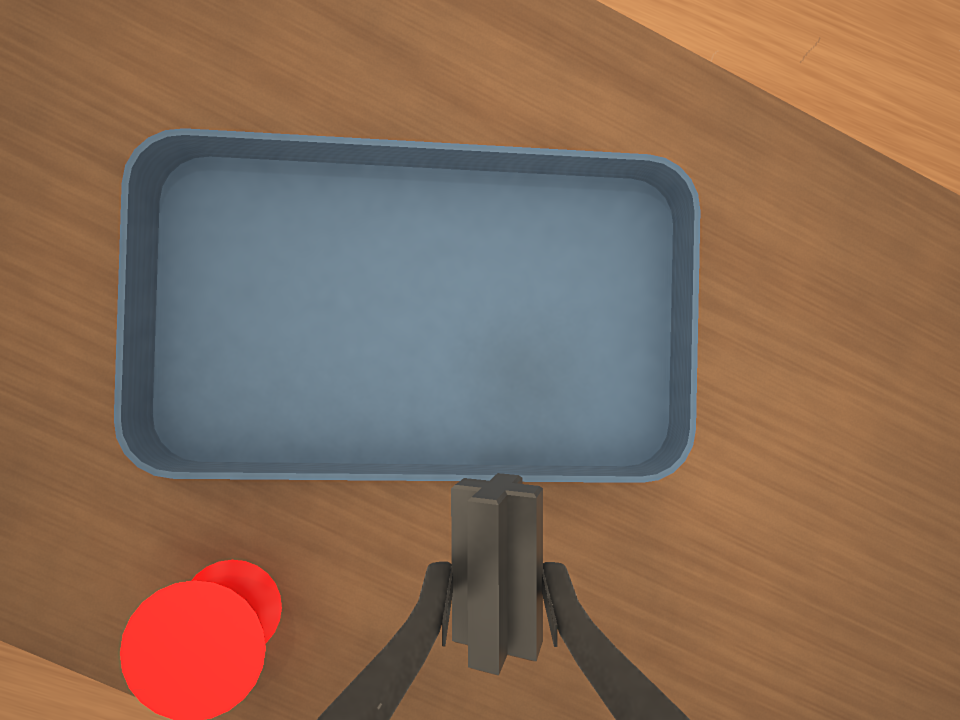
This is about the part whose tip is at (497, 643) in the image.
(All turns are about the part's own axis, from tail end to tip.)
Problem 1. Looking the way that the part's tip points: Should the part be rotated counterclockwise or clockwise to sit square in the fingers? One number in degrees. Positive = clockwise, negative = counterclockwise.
-19
